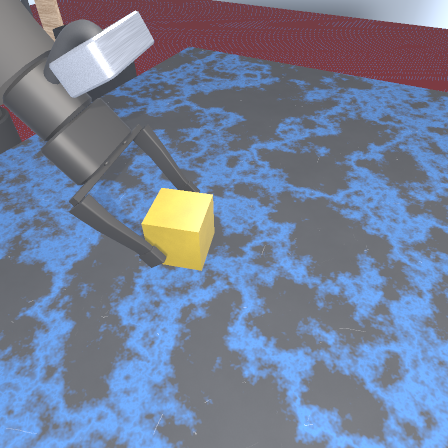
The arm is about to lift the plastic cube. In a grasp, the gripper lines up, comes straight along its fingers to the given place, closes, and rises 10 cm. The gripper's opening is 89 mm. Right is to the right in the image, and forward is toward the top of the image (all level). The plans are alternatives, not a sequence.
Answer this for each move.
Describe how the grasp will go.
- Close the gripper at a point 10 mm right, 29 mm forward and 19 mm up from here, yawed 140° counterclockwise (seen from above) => A finger hits the plastic cube on the way in.
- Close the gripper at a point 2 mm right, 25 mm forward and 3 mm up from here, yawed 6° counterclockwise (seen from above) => A finger hits the plastic cube on the way in.
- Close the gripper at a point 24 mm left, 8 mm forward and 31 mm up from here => The fingers miss it, and close on air.
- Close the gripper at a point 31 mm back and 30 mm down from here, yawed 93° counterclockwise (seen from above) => A finger hits the table on the way in.
